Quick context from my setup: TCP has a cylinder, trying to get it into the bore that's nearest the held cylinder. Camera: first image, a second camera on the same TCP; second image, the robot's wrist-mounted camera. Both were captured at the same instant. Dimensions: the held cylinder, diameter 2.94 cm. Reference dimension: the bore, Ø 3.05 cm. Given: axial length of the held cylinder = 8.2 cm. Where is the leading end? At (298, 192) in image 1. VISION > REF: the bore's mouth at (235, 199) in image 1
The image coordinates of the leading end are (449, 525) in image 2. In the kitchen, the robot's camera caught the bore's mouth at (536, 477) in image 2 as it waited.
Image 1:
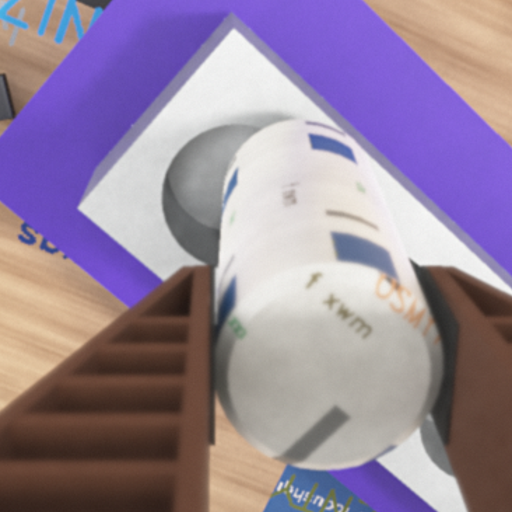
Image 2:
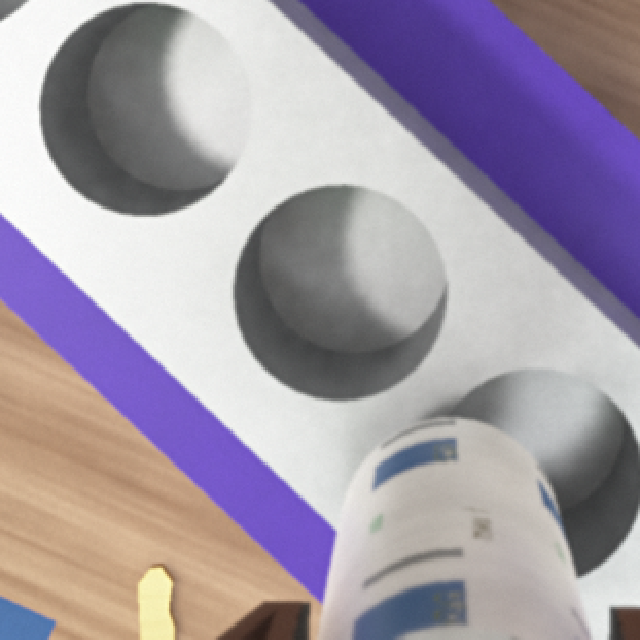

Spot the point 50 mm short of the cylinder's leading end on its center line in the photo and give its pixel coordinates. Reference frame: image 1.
(314, 285)

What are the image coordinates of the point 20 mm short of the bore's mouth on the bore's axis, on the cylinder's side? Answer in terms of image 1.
(237, 225)

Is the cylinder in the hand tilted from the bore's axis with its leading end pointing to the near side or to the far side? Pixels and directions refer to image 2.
Far side

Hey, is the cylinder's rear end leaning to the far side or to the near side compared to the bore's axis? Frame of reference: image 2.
Near side

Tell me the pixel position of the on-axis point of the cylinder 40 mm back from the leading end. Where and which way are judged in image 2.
(453, 634)

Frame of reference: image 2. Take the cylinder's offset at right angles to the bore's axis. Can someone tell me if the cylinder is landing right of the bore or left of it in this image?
It's landing left of it.

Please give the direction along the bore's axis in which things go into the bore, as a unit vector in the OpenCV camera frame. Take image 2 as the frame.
[0.00, 0.04, 1.00]

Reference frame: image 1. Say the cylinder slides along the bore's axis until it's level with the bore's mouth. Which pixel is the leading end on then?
(295, 180)

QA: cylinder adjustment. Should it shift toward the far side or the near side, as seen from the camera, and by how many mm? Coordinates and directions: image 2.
Near side, 3.0 mm

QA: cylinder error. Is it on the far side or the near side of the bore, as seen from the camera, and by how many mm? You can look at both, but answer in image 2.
Far side, 3.0 mm

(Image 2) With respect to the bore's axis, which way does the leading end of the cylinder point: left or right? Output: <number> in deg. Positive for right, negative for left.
-1

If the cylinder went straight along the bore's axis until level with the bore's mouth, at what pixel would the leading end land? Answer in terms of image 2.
(450, 503)

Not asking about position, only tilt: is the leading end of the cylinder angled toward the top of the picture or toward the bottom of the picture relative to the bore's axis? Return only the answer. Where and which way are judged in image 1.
Up
